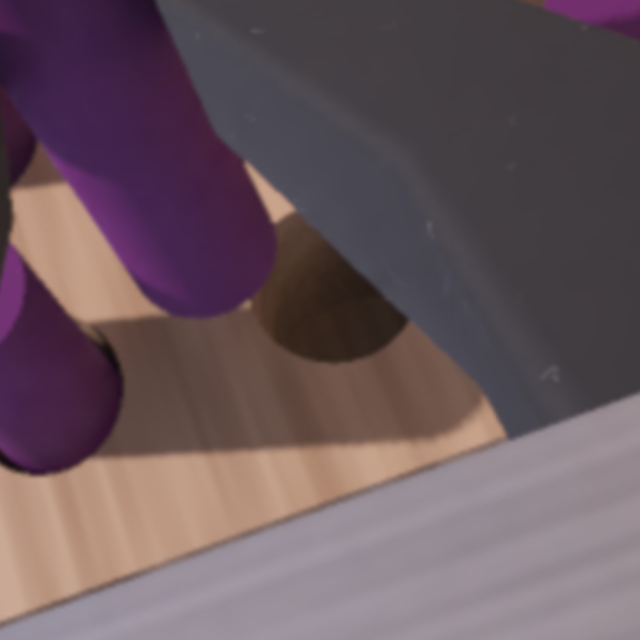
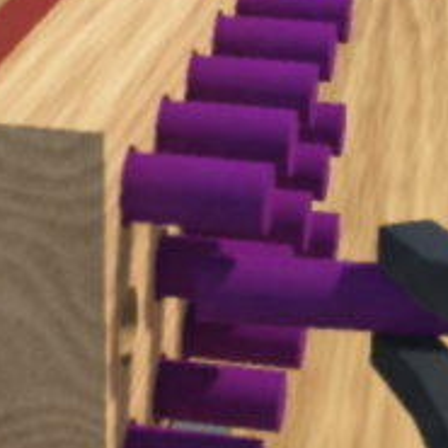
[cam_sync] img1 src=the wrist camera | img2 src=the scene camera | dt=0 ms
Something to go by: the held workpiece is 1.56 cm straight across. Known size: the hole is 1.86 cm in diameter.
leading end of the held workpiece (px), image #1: (201, 248)
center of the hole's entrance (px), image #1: (331, 280)
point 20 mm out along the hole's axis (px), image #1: (300, 205)
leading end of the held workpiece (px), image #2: (199, 287)
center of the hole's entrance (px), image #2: (129, 326)
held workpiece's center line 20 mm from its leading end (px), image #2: (288, 292)
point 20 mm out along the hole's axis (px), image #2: (215, 335)
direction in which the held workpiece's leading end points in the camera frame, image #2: [-0.99, -0.06, 0.11]
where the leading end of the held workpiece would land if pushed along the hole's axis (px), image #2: (130, 280)
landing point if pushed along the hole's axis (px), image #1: (233, 303)
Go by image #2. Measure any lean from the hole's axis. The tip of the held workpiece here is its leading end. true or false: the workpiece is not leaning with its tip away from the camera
true
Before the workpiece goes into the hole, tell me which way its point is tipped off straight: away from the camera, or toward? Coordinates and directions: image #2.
Toward
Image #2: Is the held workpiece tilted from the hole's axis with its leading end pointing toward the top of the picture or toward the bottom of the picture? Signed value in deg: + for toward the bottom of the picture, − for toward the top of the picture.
+2.5
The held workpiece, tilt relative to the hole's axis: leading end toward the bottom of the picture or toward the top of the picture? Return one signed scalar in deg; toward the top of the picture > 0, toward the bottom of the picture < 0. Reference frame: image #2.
-2.5
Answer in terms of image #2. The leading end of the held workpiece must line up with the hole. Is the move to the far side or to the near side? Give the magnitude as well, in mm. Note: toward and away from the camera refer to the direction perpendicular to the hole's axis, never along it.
3 mm to the far side
